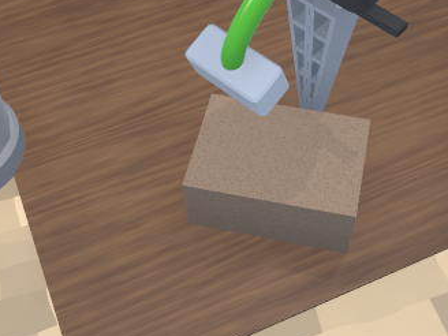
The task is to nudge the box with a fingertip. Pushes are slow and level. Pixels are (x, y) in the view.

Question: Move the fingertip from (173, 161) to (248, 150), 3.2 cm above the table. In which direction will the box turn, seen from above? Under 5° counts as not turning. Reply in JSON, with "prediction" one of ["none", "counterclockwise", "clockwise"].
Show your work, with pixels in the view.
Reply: In the view, it goes mostly right.
The center of mass is at (278, 172). Projected to the push's height, it's at (278, 166).
The push's line passes above the center of mass.
Pushing right, above the center of mass, turns it clockwise.
Answer: {"prediction": "clockwise"}
